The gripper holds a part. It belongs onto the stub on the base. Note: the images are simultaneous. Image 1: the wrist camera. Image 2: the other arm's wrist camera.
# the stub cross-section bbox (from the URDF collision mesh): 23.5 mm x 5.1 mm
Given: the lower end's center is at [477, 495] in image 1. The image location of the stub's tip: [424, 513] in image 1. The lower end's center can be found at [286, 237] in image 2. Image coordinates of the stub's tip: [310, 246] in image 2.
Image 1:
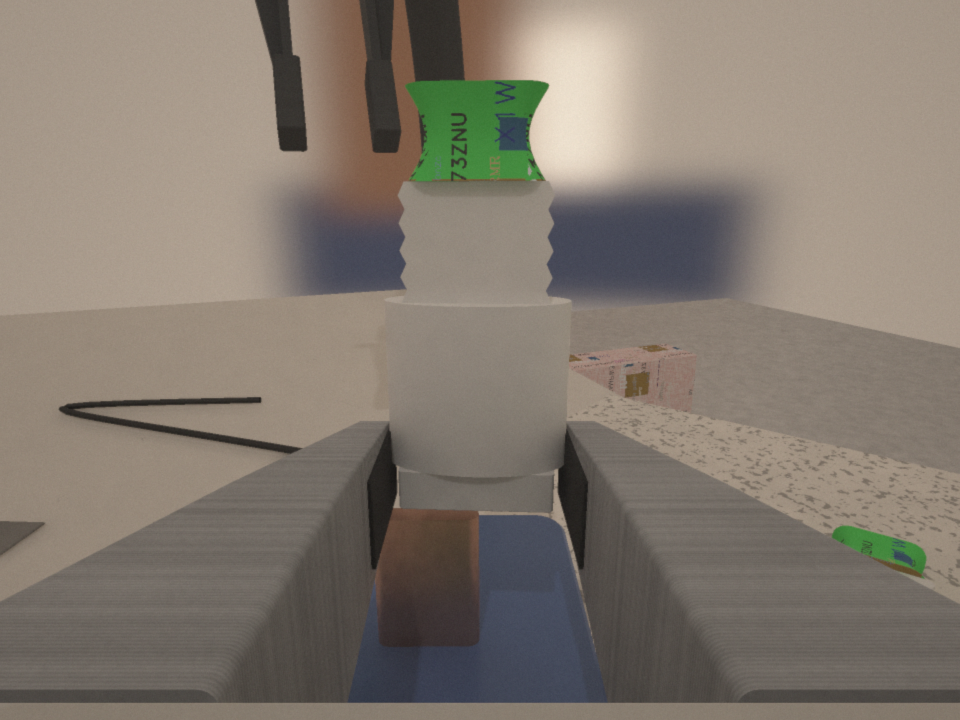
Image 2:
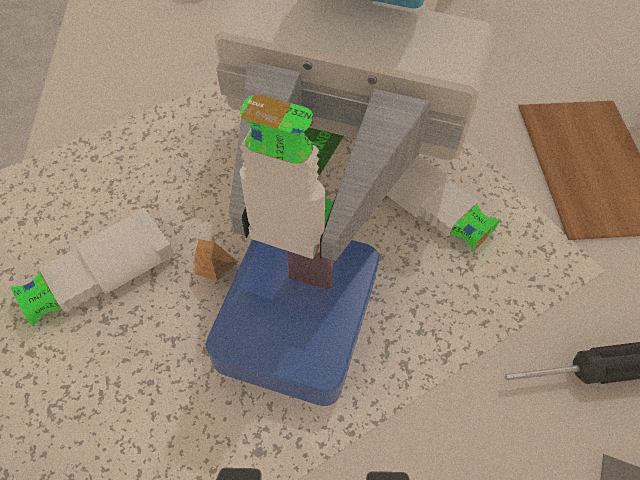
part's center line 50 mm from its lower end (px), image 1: [477, 263]
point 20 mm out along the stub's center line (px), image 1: [421, 428]
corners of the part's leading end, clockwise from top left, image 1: [409, 479], [548, 483], [553, 513], [398, 509]
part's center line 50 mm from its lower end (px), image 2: [281, 170]
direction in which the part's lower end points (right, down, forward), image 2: [-0.01, 0.53, 0.85]
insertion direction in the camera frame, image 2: [-0.02, 0.54, 0.84]
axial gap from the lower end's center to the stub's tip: 3.8 mm
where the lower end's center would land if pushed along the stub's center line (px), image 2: [286, 241]
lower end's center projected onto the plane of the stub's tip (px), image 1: [477, 511]
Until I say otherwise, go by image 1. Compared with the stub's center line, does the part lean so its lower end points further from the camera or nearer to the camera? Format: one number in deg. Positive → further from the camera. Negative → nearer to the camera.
-1
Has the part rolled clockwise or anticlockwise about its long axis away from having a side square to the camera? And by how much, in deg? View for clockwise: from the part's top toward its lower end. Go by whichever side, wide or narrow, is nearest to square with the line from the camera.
clockwise, 3°
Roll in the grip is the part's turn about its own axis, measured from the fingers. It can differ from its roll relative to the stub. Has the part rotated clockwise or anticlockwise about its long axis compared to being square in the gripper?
clockwise
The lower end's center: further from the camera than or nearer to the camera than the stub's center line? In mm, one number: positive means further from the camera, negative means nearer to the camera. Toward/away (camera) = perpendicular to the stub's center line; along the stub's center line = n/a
0.3
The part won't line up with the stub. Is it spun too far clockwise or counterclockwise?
It's spun 3° too far clockwise.
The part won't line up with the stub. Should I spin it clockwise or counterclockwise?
Spin it 3° counterclockwise.
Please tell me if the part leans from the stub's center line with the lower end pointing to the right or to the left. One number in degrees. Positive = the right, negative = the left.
0
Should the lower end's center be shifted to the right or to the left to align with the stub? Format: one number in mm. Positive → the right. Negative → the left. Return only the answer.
-11.4
